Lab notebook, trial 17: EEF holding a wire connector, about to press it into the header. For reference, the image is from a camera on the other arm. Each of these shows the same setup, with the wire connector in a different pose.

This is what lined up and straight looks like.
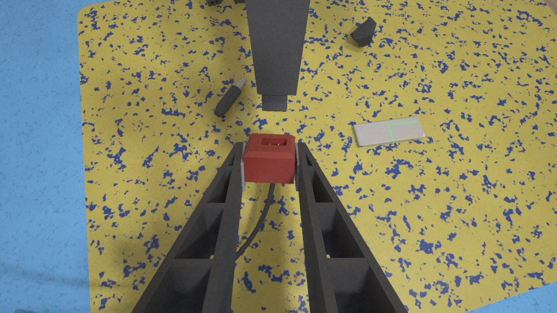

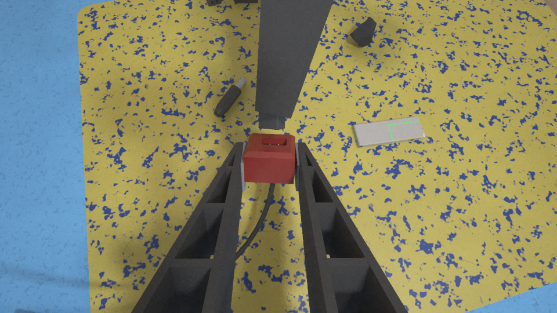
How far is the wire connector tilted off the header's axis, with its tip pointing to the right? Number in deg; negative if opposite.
-1

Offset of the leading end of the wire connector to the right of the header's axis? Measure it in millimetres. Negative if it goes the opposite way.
-1.4

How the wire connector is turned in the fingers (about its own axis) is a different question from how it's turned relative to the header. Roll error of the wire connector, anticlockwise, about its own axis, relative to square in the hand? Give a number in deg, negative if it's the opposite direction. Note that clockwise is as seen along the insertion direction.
-30
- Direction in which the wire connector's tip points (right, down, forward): [-0.02, 0.98, 0.20]
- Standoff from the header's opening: 7.3 mm

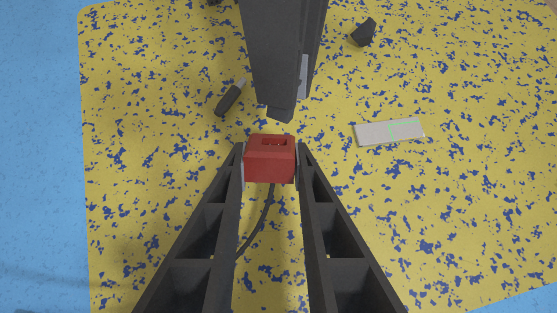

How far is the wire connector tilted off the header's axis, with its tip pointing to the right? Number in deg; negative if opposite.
-6

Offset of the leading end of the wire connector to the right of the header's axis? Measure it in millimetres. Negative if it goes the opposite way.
2.3

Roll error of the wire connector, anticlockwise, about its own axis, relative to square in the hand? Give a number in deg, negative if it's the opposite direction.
2
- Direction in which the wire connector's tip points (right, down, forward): [-0.12, 0.77, 0.62]
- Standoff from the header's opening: 12.5 mm

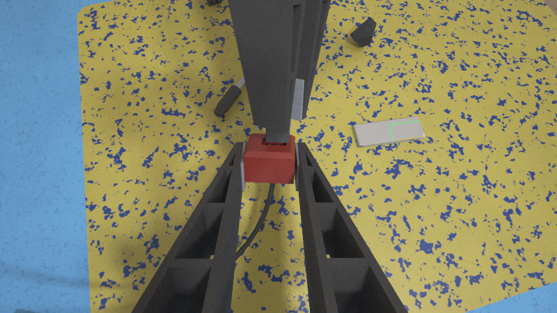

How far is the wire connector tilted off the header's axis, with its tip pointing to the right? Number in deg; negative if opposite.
0

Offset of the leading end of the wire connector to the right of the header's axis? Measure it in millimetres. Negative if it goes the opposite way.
1.7

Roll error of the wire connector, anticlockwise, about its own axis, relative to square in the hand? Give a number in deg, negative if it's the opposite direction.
25
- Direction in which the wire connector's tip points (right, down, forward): [-0.02, 0.87, 0.50]
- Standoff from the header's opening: 0.1 mm

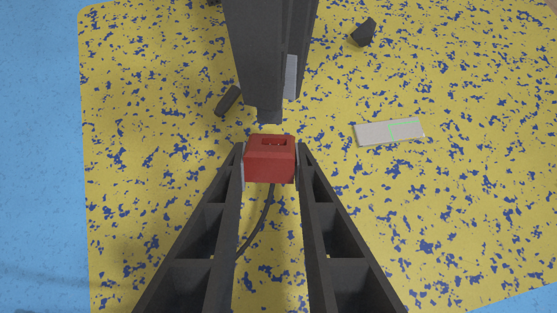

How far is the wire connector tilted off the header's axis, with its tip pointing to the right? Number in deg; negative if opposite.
0

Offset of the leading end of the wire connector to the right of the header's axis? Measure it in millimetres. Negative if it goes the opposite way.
-2.1

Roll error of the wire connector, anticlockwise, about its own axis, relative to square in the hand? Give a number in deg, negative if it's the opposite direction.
27
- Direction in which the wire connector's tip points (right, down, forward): [-0.02, 0.87, 0.50]
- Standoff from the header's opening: 11.6 mm

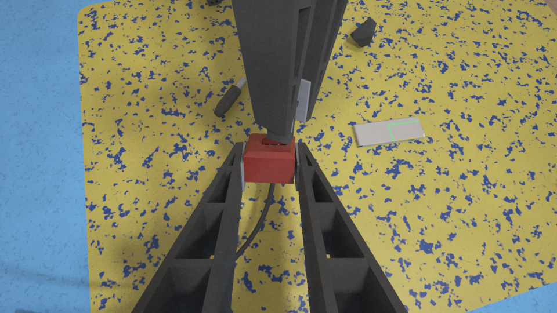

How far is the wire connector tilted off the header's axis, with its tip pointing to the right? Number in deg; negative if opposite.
-3

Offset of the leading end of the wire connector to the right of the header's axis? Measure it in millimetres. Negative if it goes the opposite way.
2.7

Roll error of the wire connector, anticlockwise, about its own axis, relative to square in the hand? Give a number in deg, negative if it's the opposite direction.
16
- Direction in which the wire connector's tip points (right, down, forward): [-0.06, 0.79, 0.61]
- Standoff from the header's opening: 3.7 mm
